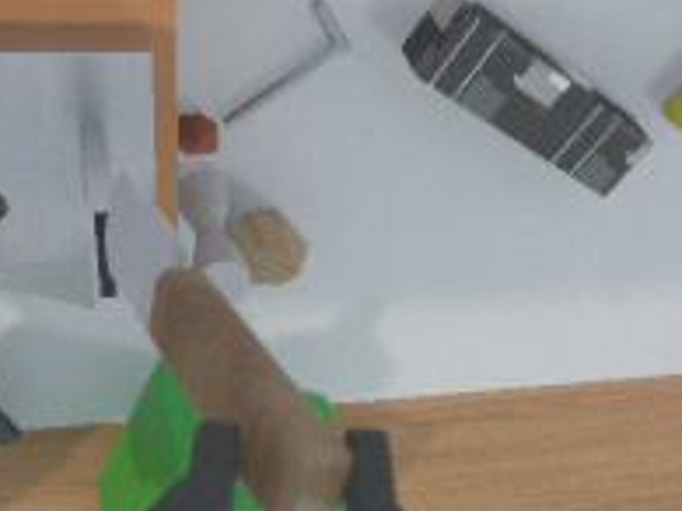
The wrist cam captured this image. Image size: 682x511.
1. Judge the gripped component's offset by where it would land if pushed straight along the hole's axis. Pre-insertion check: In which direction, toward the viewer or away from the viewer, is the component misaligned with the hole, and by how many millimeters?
Toward the viewer, 19.4 mm

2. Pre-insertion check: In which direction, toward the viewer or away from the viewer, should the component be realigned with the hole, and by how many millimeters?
Away from the viewer, 19.4 mm

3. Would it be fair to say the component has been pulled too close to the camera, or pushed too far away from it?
pulled

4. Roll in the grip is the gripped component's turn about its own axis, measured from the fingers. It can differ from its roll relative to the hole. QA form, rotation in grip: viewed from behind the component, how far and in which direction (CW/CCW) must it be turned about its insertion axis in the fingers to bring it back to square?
10.6° CCW

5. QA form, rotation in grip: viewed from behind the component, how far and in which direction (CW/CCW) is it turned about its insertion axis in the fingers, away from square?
10.6° CW

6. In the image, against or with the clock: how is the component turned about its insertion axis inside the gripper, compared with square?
with the clock

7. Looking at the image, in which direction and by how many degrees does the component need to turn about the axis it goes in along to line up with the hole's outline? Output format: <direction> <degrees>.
counterclockwise 13.4

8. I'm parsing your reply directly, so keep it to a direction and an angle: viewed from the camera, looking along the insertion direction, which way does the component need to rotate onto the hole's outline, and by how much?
counterclockwise 13.4°

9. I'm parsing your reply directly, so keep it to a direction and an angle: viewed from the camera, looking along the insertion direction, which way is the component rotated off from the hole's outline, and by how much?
clockwise 13.4°

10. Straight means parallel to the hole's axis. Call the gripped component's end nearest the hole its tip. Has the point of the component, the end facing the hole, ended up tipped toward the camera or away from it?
Away from it

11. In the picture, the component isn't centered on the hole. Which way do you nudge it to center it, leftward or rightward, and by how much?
Leftward, 2.3 mm

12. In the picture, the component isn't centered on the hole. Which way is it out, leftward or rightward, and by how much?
Rightward, 2.3 mm

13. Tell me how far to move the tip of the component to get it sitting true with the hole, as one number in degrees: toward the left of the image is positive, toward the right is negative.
-11.6°

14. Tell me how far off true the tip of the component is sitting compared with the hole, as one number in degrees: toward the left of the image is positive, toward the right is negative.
11.6°
